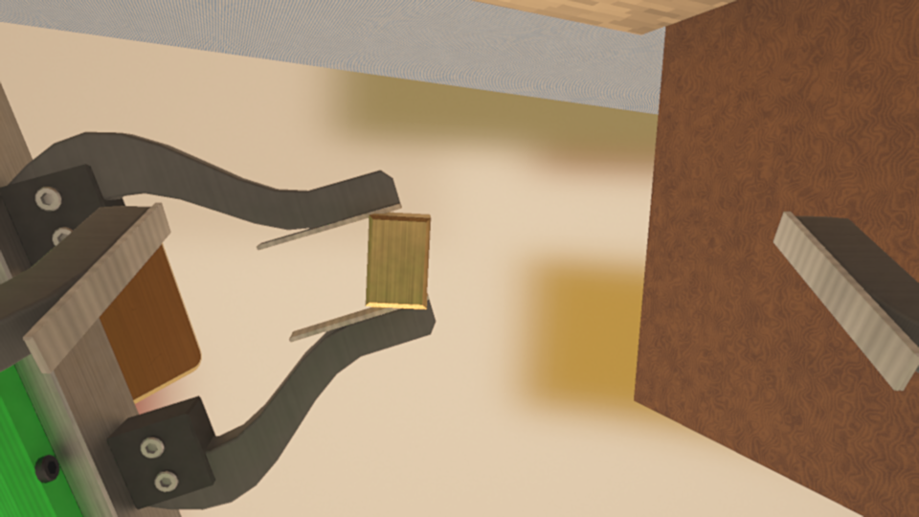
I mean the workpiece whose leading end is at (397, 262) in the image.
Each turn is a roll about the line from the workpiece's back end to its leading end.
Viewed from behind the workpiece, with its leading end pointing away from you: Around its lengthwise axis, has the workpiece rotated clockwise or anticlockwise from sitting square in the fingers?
Anticlockwise
